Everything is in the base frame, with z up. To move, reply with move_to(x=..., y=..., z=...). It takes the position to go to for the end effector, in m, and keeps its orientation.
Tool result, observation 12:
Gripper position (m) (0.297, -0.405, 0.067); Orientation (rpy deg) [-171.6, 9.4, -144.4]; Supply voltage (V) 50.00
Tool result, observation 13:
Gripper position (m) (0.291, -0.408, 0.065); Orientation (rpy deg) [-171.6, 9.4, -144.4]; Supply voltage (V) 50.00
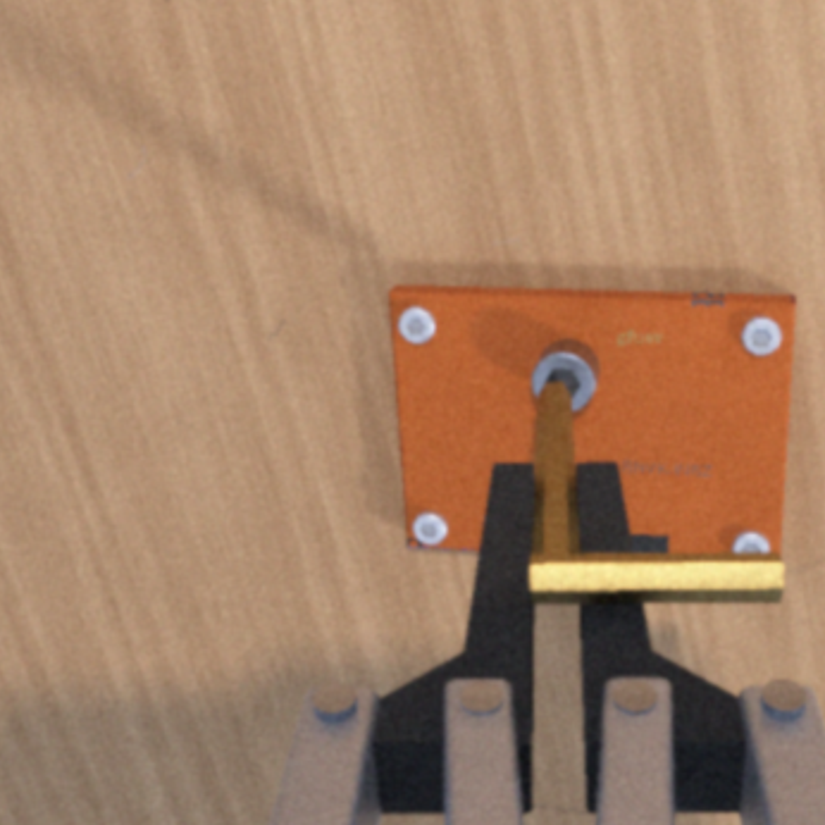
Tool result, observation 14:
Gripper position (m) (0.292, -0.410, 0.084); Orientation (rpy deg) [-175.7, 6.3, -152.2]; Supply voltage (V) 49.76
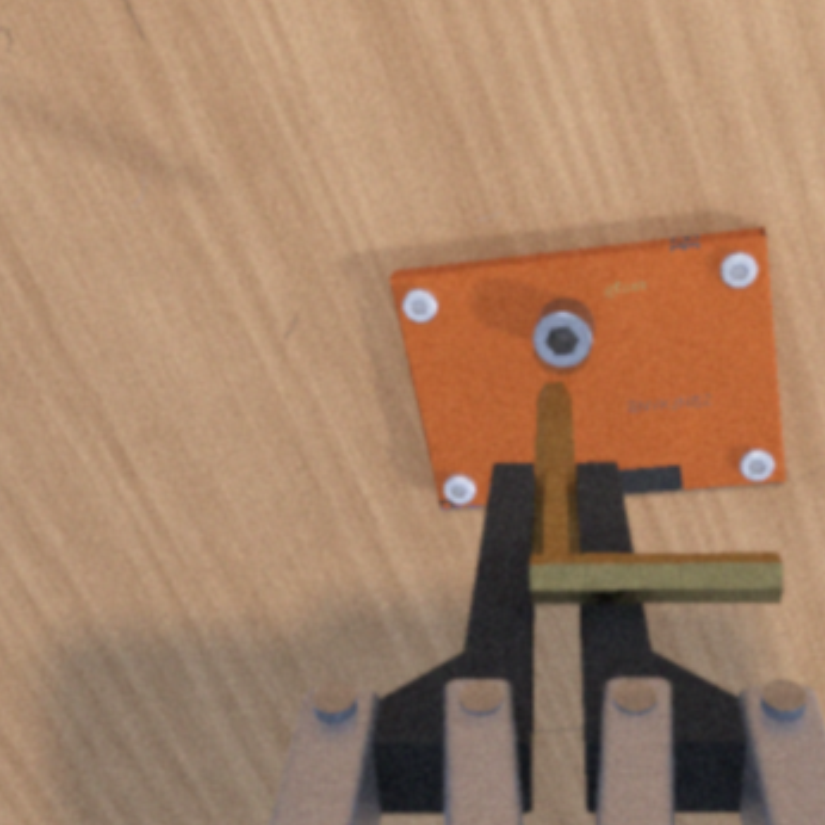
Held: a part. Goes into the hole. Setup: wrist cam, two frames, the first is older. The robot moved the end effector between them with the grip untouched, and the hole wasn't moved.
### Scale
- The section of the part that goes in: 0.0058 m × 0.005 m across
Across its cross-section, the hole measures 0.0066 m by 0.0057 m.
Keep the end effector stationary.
move_to(x=0.292, y=-0.410, z=0.084)
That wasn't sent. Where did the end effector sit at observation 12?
(0.297, -0.405, 0.067)
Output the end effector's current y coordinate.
-0.410 m
